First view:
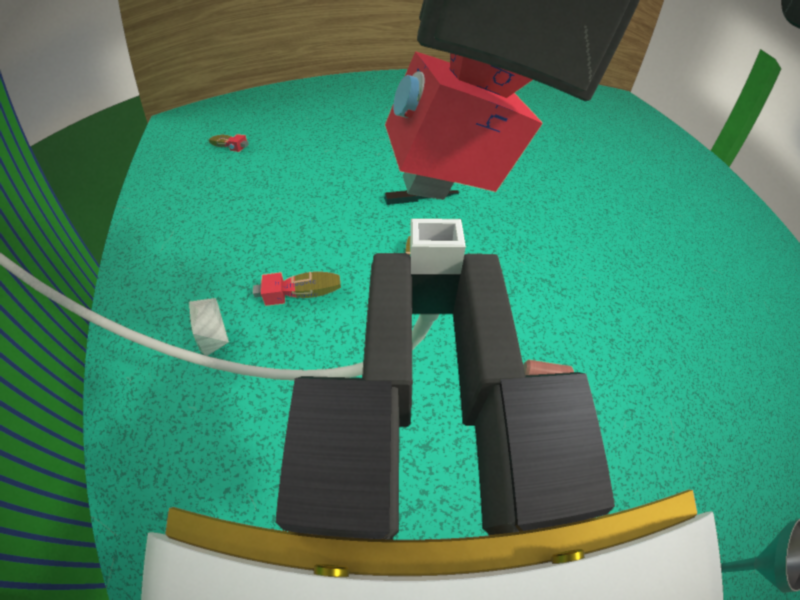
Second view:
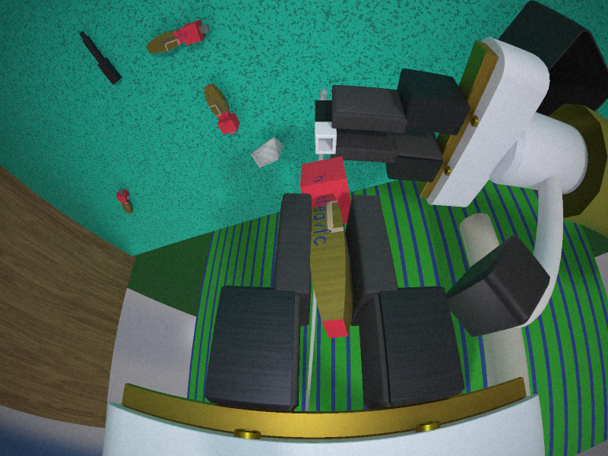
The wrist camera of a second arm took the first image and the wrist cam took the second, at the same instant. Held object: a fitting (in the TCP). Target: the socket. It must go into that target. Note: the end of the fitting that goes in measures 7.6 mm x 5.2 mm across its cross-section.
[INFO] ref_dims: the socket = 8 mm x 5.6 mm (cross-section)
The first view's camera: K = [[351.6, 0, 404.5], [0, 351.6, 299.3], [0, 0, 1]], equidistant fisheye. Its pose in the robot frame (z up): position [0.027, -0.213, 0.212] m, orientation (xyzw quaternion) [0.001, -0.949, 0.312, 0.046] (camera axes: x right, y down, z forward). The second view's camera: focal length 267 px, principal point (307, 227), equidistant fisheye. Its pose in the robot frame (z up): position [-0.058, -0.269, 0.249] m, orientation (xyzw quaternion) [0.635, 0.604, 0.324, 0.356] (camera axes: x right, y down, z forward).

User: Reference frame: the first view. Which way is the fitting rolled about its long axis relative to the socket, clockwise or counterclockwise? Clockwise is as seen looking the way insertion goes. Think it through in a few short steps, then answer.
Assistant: Across its tip, its midline runs from (404, 185) to (440, 191)
Matched to the socket, that would run from (404, 182) to (441, 194)
So it's rolled about 12° counterclockwise
=> Counterclockwise
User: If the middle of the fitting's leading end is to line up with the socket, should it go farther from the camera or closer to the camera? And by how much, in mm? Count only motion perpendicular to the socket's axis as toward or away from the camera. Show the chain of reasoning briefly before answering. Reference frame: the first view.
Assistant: The first view: tip at (422, 188), socket at (437, 231)
The second view: tip at (326, 170), socket at (325, 145)
Let g be the gap along the axis, d the offset away from the first view's camera, and s the offset to the right in the first view
s ≈ -3.4 mm
In the first view it looks 7.8 mm out along the axis: 0.75 g + 0.67 d + 0.02 s = 7.8
In the second view it looks -0.1 mm across the axis (right is positive): -0.99 d + 0.13 s = -0.1
Solving: g = 10.8 mm, d = -0.3 mm
=> Farther, 0.3 mm
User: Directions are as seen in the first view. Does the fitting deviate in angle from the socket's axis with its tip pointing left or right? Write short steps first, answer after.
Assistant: Tip at (422, 188)
20 mm back along its center line: (470, 98)
If it were straight, that would be at (426, 88)
The difference has a component of 44.6 px right
At about 6.35 px/mm, that's 44.6 / 6.35 = 7.0 mm
Its tail end leans asin(7.0 / 20) = 20° that way, so its tip points left
=> Left
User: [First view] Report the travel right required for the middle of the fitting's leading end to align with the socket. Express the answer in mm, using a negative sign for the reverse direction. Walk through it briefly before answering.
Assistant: Tip at (422, 188), socket at (437, 231)
Gap along the axis ≈ 10.9 mm
Pushed straight in, it lands at (421, 231)
Its miss has a component of 16.3 px left
Scale that way ≈ 4.76 px/mm
Offset = 16.3 / 4.76 = 3.4 mm
=> 3.4
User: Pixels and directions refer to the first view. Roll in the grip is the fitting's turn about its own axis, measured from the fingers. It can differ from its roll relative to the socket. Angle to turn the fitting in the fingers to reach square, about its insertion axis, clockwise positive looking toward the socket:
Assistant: +15°
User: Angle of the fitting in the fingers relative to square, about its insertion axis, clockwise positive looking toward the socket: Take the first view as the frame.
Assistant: -15°
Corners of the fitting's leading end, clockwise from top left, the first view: (401, 177), (436, 183), (443, 200), (407, 194)
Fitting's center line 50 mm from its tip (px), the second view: (332, 270)
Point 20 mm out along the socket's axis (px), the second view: (326, 183)
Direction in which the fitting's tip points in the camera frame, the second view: [0.02, -0.67, 0.74]
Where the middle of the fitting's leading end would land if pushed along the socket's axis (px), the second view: (325, 151)
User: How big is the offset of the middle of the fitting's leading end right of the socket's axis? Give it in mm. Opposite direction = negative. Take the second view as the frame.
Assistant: -0.1
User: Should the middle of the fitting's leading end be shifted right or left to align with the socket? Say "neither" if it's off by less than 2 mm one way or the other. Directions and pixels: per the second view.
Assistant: neither
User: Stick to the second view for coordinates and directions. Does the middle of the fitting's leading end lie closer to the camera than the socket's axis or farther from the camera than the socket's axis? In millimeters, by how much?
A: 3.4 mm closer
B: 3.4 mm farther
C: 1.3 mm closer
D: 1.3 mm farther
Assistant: B
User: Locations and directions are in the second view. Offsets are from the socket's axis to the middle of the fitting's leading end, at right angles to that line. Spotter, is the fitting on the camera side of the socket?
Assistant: No
